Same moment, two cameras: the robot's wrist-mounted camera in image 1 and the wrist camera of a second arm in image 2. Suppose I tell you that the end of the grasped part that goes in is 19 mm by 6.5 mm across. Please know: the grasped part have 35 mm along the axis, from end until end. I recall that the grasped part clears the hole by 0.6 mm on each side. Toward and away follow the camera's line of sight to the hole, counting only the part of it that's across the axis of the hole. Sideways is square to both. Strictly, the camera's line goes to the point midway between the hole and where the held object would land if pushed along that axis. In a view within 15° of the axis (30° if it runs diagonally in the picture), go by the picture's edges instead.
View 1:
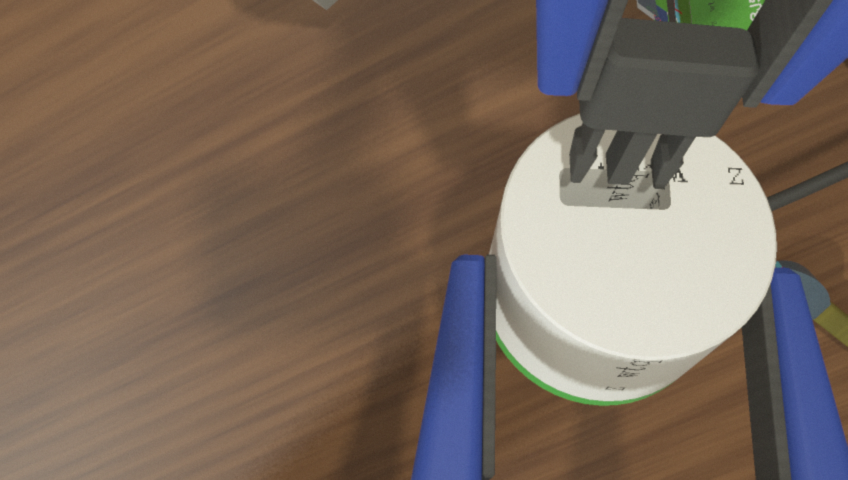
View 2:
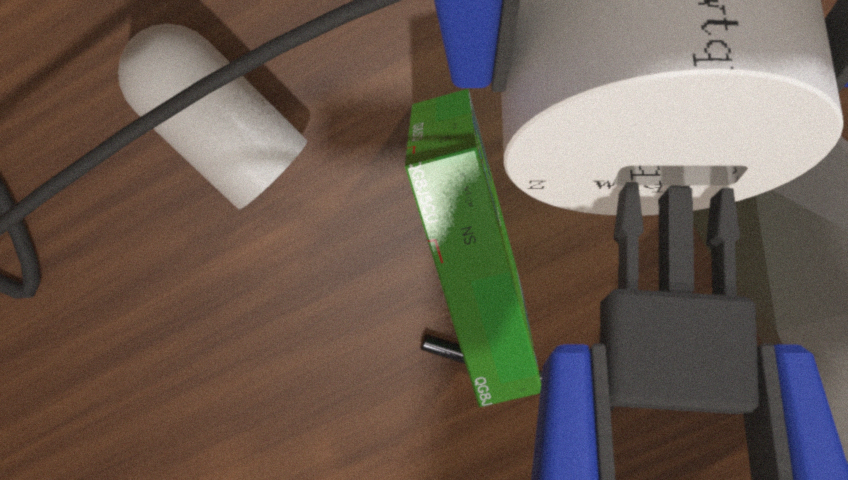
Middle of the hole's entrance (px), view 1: (614, 188)
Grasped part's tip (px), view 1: (616, 170)
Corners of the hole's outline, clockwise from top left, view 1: (558, 167), (668, 172), (671, 210), (559, 205)
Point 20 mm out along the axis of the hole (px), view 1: (642, 134)
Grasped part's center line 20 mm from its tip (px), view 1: (651, 104)
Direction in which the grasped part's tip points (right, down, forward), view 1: [-0.09, 0.47, 0.88]
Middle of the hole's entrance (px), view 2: (679, 175)
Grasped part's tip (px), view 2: (674, 190)
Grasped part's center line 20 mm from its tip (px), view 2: (676, 311)
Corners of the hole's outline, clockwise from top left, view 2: (621, 165), (750, 165), (734, 185), (611, 185)
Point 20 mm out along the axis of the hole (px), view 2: (692, 295)
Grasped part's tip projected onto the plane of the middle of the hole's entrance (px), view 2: (674, 183)
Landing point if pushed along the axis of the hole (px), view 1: (614, 174)

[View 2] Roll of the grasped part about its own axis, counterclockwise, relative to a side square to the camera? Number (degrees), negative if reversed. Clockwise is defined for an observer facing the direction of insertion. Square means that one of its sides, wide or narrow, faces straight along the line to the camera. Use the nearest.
-16

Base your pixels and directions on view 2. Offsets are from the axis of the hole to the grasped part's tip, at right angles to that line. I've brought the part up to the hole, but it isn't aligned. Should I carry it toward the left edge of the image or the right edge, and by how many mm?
The right edge, 1 mm

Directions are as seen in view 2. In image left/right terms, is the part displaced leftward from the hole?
Yes

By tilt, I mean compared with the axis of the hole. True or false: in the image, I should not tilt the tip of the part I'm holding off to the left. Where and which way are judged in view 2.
False

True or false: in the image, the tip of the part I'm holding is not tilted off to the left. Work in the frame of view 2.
True

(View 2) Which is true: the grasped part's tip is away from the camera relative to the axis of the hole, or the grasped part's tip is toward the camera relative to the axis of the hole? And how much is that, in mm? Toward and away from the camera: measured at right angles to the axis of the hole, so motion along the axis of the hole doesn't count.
Away, 3 mm

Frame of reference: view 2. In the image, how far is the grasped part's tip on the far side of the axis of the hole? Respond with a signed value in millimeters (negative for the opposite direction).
3

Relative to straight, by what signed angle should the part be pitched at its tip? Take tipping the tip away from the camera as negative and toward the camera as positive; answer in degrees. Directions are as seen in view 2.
-4°

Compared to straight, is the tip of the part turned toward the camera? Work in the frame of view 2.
Yes
